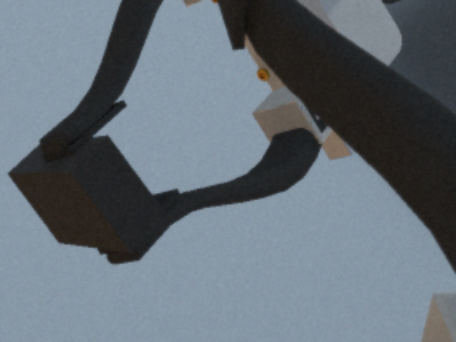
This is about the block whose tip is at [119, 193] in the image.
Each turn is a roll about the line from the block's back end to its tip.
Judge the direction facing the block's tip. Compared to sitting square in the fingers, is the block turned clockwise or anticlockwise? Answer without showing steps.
Anticlockwise
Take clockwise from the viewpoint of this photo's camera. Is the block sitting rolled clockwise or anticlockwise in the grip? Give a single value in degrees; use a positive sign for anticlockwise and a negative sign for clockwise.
+6
